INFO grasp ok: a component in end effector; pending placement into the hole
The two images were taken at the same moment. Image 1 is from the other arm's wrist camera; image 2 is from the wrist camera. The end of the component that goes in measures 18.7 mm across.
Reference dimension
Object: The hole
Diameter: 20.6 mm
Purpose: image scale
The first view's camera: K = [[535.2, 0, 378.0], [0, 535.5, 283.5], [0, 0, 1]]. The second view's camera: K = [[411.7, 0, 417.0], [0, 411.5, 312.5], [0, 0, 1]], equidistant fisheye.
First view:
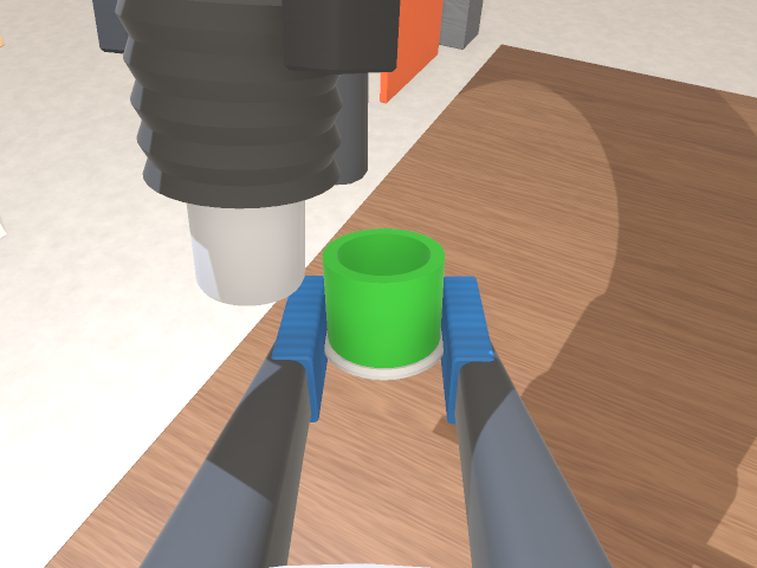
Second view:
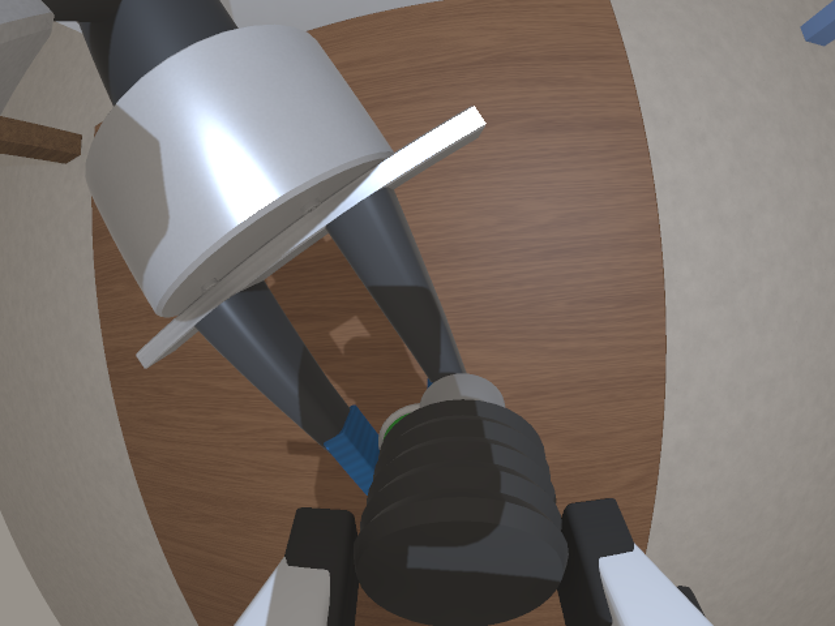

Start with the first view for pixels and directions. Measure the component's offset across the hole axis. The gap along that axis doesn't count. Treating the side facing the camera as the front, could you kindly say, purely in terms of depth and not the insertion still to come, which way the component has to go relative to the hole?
Toward the back
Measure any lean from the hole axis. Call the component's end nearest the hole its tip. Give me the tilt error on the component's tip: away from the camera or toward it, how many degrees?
Away from the camera, 3°
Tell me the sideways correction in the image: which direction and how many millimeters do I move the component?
Right, 25.9 mm
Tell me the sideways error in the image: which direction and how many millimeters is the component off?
Left, 25.9 mm
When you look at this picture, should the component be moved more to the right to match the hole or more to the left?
right
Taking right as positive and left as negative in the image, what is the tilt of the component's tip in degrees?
-4°
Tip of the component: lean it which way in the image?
Right
